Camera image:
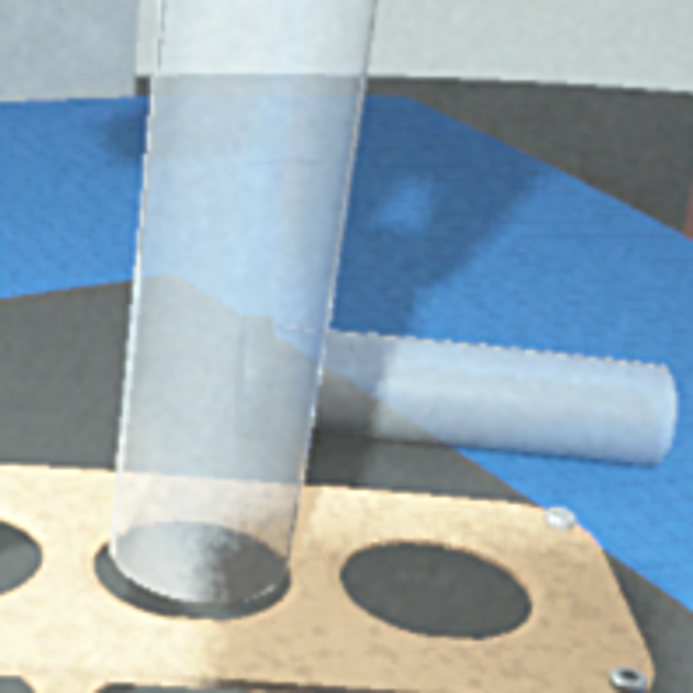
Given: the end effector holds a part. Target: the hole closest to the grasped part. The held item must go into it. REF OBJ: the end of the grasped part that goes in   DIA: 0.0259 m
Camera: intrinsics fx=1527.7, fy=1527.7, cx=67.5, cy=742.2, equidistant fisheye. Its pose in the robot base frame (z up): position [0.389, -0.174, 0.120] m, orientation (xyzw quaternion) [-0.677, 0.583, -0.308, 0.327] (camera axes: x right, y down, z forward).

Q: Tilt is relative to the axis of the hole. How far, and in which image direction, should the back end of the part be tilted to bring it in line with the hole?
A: 2° to the left
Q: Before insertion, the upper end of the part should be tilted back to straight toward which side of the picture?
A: Left
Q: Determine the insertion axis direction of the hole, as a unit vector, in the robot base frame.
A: [0.00, 0.00, -1.00]
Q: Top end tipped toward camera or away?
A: toward
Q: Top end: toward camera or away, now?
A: toward
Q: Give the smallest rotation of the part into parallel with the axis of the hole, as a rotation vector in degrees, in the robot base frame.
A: [-2, 2, 0]
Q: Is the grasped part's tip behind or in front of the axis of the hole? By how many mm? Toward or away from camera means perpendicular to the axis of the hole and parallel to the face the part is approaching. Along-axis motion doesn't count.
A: in front, 2.8 mm
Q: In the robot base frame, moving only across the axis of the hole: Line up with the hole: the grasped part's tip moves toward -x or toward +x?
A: +x
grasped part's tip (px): (198, 558)
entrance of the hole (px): (193, 563)
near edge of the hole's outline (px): (188, 615)
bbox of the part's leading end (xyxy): [118, 517, 278, 603]
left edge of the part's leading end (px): (118, 548)
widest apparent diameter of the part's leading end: 161 px
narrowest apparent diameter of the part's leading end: 84 px
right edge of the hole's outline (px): (293, 573)
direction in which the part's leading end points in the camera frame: [-0.07, 0.78, 0.63]
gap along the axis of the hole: 2.5 mm
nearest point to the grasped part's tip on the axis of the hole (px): (194, 548)
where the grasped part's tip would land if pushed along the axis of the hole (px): (197, 573)
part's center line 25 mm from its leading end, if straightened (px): (213, 399)
